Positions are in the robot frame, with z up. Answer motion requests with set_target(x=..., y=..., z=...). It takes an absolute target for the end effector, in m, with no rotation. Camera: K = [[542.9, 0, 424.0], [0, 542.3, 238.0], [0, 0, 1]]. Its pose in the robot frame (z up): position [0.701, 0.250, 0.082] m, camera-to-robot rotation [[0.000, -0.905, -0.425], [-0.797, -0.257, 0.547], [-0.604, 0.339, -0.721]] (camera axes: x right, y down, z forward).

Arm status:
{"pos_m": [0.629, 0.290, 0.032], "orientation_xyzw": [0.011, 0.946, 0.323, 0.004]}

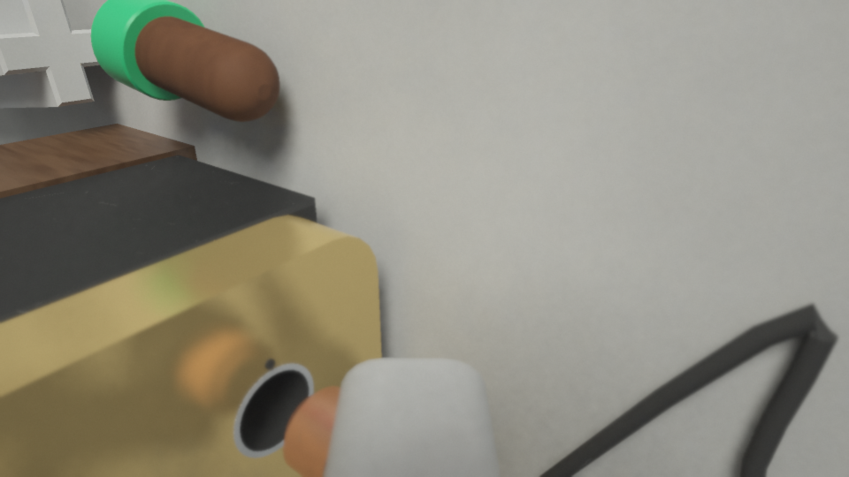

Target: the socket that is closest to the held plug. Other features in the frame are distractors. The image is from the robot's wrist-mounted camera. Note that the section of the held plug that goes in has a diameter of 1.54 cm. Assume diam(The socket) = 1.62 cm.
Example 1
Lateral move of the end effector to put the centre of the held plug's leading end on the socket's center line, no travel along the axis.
set_target(x=0.627, y=0.290, z=0.033)

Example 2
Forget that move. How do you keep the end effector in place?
set_target(x=0.629, y=0.290, z=0.032)
